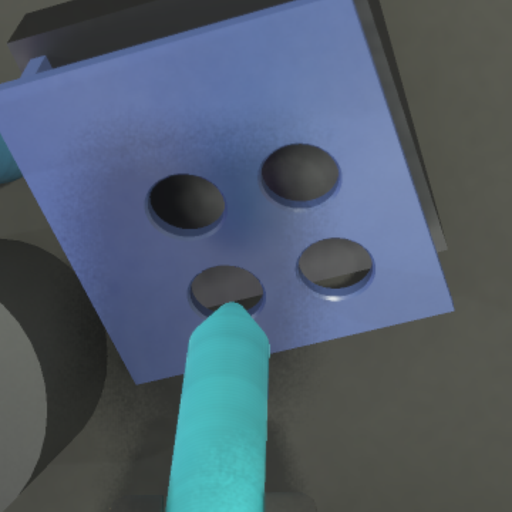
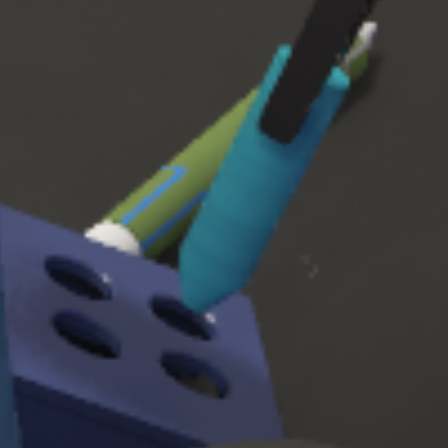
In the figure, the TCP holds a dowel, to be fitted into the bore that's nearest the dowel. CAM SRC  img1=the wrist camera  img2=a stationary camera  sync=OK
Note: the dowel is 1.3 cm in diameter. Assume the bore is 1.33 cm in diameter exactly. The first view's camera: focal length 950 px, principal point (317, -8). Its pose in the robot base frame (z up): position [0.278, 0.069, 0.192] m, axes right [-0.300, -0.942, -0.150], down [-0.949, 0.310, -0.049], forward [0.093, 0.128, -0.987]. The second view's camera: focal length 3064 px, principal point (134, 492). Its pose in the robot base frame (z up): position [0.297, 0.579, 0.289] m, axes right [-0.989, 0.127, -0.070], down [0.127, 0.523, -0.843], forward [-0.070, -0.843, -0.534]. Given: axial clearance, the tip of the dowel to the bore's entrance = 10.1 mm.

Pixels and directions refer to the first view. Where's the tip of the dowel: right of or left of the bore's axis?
Right

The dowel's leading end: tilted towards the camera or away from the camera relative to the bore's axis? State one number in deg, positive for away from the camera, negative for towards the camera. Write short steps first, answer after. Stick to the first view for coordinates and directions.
Leading end at (232, 312)
30 mm back along its center line: (218, 467)
If it were straight, that would be at (213, 469)
The difference has a component of 2.4 px towards the camera
At about 4.98 px/mm, that's 2.4 / 4.98 = 0.5 mm
Its back end leans asin(0.5 / 30) = 1° that way, so its leading end points away from the camera
Final answer: +1

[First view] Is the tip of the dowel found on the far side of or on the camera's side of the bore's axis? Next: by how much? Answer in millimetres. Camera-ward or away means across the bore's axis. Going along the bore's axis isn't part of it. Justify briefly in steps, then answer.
The first view: leading end at (232, 312), bore at (226, 296)
The second view: leading end at (193, 305), bore at (196, 373)
Let g be the gap along the axis, d the offset away from the first view's camera, and s the offset to the right in the first view
s ≈ 1.3 mm
In the first view it looks 2.5 mm out along the axis: 0.68 g + 0.73 d = 2.5
In the second view it looks 10.1 mm out along the axis: 0.91 g - 0.05 d + 0.41 s = 10.1
Solving: g = 10.2 mm, d = -6.1 mm
Final answer: 6.1 mm to the camera's side

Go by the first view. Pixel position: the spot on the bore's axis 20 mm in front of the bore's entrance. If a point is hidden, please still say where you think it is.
(215, 384)

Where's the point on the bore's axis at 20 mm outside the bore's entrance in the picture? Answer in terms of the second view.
(246, 278)

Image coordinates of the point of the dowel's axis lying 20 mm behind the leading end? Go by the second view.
(243, 207)

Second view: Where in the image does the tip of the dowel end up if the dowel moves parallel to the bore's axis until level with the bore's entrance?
(168, 353)

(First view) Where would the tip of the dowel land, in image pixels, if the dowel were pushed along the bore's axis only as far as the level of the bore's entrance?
(236, 271)
